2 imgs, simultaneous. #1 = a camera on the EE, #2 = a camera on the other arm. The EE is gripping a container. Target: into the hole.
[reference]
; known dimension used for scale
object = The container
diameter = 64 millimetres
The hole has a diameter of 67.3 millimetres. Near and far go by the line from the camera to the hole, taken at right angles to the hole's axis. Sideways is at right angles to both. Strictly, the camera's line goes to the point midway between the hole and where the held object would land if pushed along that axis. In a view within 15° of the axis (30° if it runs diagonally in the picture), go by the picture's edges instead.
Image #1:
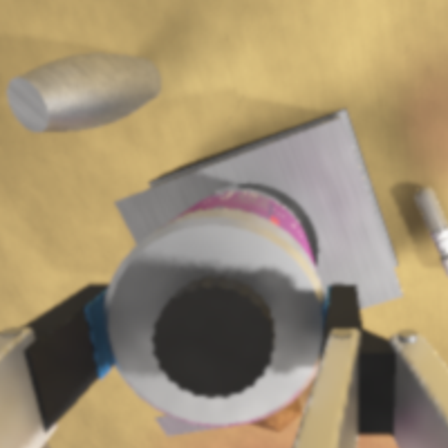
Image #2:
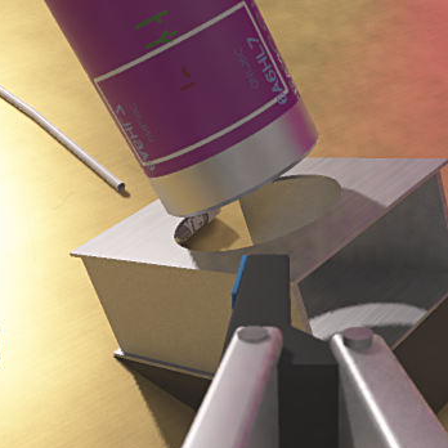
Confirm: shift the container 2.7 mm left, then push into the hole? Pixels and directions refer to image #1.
Not yet. That move goes the wrong way. Swing the container's back end 3° left and 11° to the far side, pivoting on its leading end. Move the container 2.7 mm right. Then push it straight in.
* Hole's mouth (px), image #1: (253, 248)
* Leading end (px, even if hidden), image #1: (243, 255)
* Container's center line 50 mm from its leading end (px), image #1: (235, 278)
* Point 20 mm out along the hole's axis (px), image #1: (246, 261)
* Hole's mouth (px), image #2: (257, 210)
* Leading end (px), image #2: (244, 175)
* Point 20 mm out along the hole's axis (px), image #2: (241, 162)
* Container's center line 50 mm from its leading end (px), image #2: (178, 51)
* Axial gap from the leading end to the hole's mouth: 15.5 mm
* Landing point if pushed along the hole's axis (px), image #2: (256, 213)
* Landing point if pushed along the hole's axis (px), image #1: (249, 246)
